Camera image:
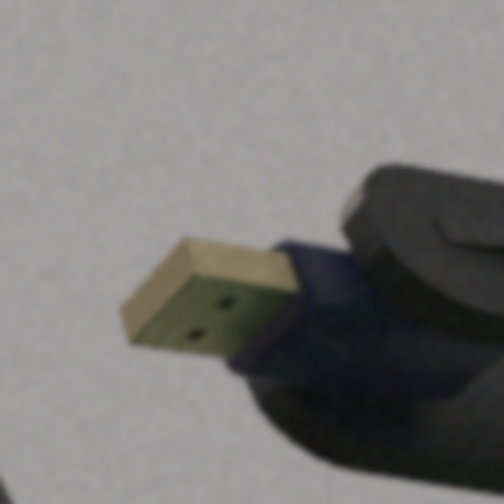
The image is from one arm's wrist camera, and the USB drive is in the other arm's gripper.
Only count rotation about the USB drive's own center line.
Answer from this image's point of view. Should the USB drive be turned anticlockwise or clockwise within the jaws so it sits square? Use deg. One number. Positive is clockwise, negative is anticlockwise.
-7.9
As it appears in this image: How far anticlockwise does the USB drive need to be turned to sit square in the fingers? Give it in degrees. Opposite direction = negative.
+7.9
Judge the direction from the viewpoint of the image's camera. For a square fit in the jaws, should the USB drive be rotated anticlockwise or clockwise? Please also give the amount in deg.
7.9° anticlockwise
